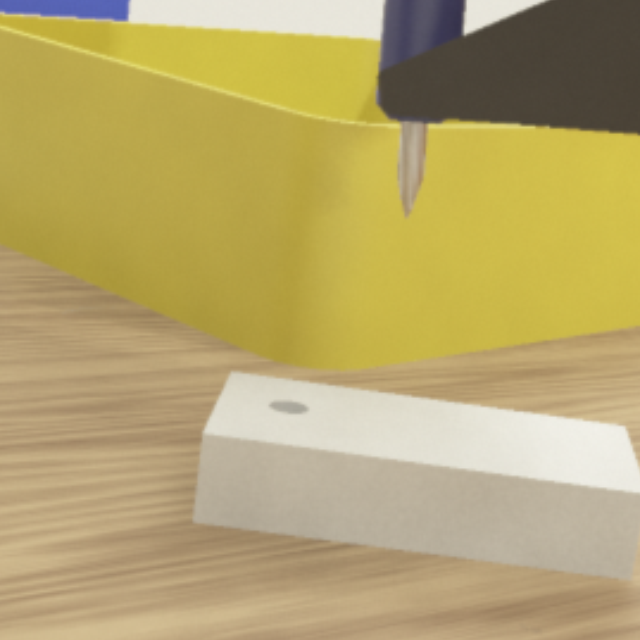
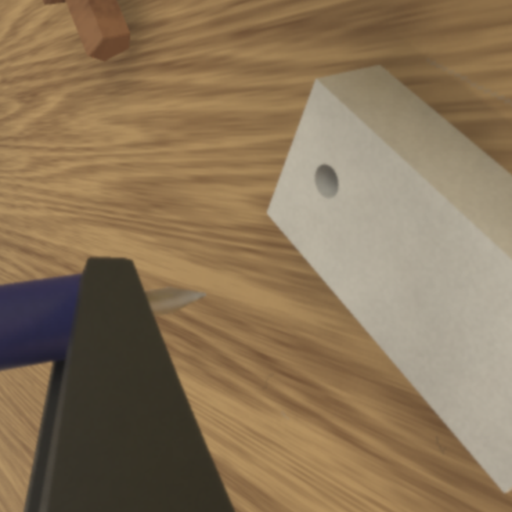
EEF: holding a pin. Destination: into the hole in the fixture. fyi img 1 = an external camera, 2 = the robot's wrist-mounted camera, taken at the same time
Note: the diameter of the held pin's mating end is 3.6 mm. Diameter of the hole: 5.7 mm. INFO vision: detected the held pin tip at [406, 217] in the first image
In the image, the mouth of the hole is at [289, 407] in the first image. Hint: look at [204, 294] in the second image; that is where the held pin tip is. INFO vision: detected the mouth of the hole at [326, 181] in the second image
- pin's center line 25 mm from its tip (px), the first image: [422, 30]
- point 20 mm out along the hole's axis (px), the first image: [306, 270]
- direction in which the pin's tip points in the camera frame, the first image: [-0.09, 0.99, 0.14]
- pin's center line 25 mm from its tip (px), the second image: [41, 321]
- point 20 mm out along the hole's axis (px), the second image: [221, 209]
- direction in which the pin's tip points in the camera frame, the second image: [0.93, -0.13, 0.36]
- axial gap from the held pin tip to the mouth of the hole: 30 mm
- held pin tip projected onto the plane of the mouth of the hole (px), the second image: [371, 243]
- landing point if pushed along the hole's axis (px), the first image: [377, 424]

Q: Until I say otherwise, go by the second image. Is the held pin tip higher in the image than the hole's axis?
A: no

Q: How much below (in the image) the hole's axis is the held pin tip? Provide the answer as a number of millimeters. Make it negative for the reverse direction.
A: 11

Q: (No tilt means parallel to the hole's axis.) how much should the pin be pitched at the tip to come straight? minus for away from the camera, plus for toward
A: +4°

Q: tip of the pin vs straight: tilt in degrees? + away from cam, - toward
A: +4°

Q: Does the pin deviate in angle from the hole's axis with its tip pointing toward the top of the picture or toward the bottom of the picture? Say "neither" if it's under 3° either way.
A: down

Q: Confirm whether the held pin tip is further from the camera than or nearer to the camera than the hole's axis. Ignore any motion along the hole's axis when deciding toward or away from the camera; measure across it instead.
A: nearer

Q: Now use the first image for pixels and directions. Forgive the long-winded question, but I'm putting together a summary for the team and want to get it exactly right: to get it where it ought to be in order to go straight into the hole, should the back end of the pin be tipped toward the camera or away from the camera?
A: Toward

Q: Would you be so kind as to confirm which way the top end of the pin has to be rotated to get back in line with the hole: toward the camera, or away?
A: Toward

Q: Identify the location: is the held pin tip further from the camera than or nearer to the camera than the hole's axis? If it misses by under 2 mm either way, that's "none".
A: nearer

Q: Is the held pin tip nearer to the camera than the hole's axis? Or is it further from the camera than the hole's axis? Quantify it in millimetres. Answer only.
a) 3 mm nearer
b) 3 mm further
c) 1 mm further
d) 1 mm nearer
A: a
